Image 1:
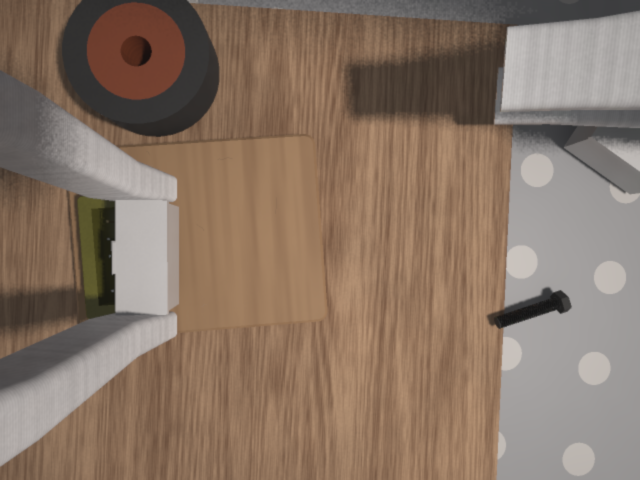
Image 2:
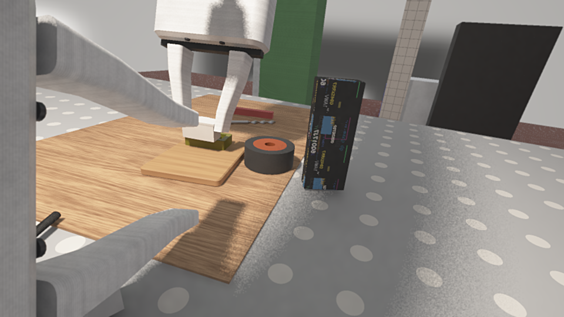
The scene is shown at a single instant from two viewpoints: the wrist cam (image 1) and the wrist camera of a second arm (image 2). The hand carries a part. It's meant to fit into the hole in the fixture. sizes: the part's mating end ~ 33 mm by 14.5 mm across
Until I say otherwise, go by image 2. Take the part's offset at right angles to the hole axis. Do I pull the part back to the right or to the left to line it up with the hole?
right
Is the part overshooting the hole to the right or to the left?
left
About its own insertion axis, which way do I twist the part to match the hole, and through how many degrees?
Counterclockwise, through 4 degrees.
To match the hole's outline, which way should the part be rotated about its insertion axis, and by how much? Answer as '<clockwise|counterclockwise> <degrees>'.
counterclockwise 4
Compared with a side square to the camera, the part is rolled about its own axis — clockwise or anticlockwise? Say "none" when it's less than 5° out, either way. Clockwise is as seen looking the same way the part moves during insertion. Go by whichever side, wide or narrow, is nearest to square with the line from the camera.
clockwise
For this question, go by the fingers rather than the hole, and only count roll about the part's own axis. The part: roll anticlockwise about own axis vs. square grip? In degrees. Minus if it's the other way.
0
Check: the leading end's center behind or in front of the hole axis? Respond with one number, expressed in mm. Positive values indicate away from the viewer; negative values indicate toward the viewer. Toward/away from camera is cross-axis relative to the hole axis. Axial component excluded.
-12.4
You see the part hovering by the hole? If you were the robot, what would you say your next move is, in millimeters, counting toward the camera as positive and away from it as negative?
-12.4 mm
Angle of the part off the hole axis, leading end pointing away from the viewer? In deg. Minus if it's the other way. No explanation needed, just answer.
3
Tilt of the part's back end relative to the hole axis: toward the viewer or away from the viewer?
toward
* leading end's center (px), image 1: [157, 255]
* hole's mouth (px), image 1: [117, 255]
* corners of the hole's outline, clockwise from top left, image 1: [91, 208], [135, 205], [142, 302], [98, 305]
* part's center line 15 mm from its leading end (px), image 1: [144, 257]
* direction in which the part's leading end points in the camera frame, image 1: [-0.10, 0.00, 1.00]
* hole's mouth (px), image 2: [209, 134]
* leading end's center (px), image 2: [202, 137]
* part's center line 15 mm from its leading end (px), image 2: [201, 122]
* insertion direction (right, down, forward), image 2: [-0.08, 0.91, 0.40]
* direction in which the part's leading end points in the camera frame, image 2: [-0.08, 0.89, 0.45]
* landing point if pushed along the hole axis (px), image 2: [202, 138]
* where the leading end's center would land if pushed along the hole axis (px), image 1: [159, 255]
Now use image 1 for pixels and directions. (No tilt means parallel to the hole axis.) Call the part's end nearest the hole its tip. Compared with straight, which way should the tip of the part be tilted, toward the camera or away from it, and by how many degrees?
Toward the camera, 3°
